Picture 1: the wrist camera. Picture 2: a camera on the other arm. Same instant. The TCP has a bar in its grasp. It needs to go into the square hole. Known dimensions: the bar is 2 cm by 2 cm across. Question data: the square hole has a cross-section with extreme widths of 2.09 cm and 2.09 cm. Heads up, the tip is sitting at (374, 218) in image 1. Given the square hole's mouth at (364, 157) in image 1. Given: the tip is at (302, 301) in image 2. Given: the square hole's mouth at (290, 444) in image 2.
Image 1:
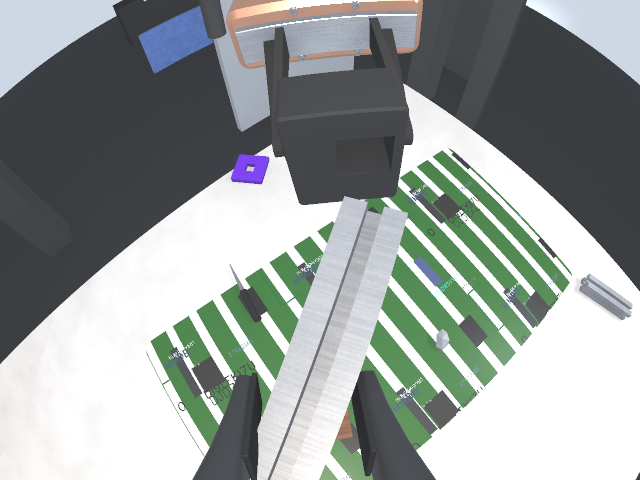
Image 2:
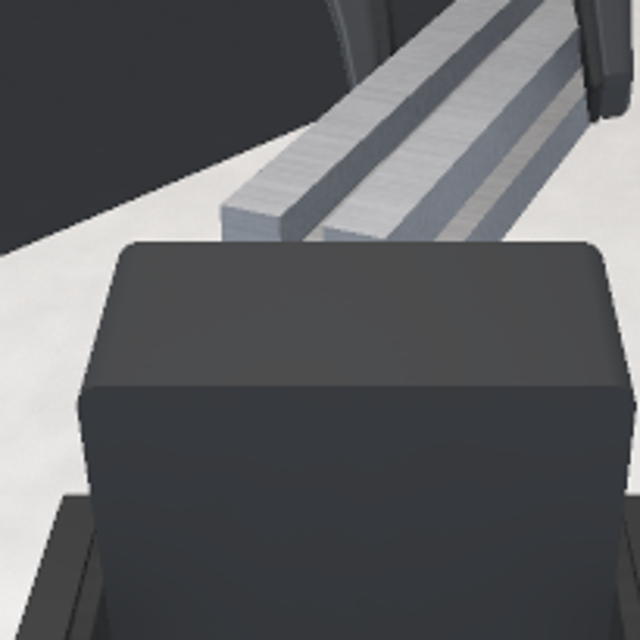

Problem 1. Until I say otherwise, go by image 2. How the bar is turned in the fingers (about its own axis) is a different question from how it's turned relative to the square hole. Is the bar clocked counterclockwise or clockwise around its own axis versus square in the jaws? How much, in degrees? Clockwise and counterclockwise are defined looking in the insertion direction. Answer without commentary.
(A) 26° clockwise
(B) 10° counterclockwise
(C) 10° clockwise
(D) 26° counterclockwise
B

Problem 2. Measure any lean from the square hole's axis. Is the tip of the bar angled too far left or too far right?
Too far left
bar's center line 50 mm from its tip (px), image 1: (324, 369)
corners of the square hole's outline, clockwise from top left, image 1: (334, 140), (394, 136), (390, 172), (338, 176)
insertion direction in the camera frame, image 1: [-0.05, -0.90, 0.43]
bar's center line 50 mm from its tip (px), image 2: (458, 135)
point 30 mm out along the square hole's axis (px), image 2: (304, 283)
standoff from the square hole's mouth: 0.026 m
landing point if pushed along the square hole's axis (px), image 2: (290, 444)
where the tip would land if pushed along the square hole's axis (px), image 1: (364, 157)
